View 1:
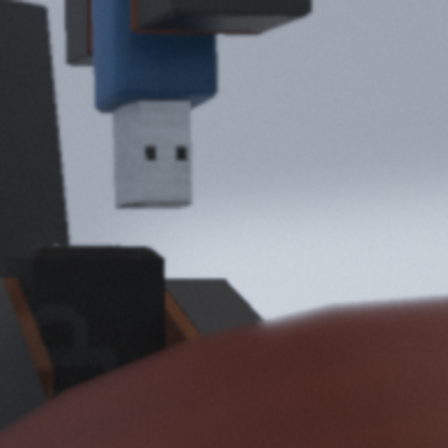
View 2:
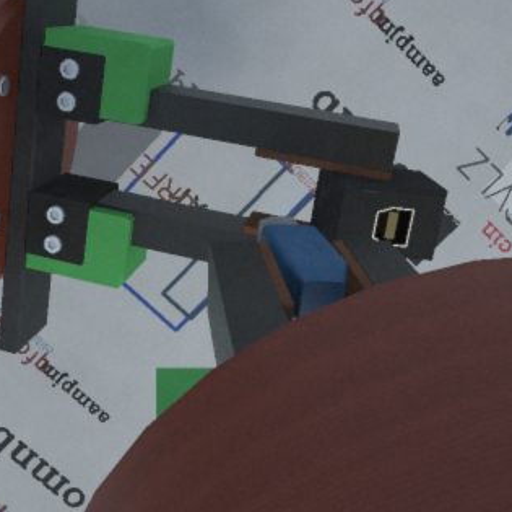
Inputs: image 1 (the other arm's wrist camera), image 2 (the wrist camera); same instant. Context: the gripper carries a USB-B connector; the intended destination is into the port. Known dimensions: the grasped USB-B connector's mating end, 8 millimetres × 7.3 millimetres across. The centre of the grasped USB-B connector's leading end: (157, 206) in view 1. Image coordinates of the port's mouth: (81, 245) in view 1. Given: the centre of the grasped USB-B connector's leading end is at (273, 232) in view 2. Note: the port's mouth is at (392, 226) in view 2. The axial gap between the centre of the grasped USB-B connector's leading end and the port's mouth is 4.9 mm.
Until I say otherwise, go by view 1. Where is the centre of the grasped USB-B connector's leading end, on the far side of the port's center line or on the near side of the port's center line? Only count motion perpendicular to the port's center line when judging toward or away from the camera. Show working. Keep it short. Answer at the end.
View 1: tip at (157, 206), port at (81, 245)
View 2: tip at (273, 232), port at (392, 226)
Let g be the gap along the axis, d the offset away from view 1's camera, and s the offset to the right in view 1
s ≈ 9.4 mm
In view 1 it looks 4.5 mm out along the axis: 1.0 g + 0.01 d = 4.5
In view 2 it looks -16.3 mm out along the axis: 0.42 g + 0.83 d + 0.38 s = -16.3
Solving: g = 4.8 mm, d = -26.4 mm
Answer: near side
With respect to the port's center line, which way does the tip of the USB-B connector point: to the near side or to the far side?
near side
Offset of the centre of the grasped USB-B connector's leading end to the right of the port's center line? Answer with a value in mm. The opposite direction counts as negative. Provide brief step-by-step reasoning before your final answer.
Tip at (157, 206), port at (81, 245)
Gap along the axis ≈ 4.9 mm
Pushed straight in, it lands at (157, 248)
Its miss has a component of 74.8 px right
Scale that way ≈ 7.92 px/mm
Offset = 74.8 / 7.92 = 9.4 mm
Answer: 9.4
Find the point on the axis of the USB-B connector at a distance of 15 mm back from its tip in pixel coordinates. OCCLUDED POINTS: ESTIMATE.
(153, 79)
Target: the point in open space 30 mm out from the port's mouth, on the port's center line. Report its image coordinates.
(80, 33)
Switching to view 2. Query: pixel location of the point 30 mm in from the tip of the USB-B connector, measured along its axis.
(309, 283)
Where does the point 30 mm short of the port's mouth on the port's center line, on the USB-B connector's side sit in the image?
(437, 273)
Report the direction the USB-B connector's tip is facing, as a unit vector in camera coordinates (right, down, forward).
[-0.09, -0.31, 0.95]
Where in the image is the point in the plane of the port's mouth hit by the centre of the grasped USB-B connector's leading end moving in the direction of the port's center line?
(270, 226)
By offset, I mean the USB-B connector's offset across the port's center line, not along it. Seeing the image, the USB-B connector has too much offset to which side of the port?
The left
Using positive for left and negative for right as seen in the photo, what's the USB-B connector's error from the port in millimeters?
+28.2 mm
